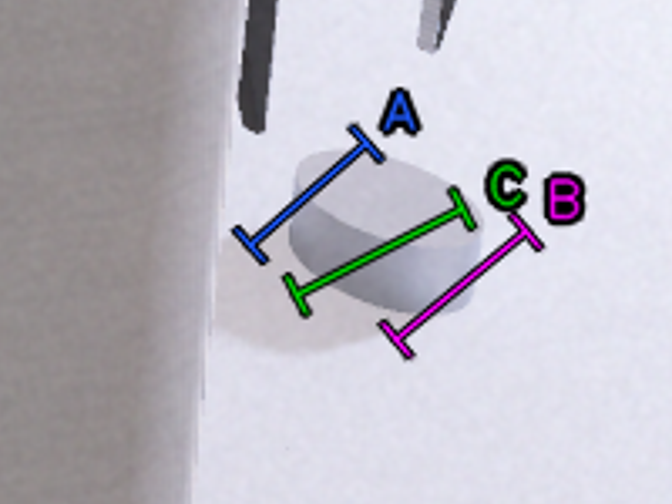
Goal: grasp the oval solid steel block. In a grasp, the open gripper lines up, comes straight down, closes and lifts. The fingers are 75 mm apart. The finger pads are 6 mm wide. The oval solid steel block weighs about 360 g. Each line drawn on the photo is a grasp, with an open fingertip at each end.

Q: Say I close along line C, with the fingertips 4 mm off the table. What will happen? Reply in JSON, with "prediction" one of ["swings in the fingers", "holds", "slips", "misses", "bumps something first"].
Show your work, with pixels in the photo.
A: Open fingertips: [296, 294] and [462, 209]
Way in: clear.
The fingers overlap it by 18 mm from their tips.
Width at the pads: 41 mm
Once gripped, the pads press on it head-on.
Weight: about 360 g
Center of mass: [384, 230], 0 mm horizontally from the middle of where it's gripped
The pads can hold that.
Answer: {"prediction": "holds"}
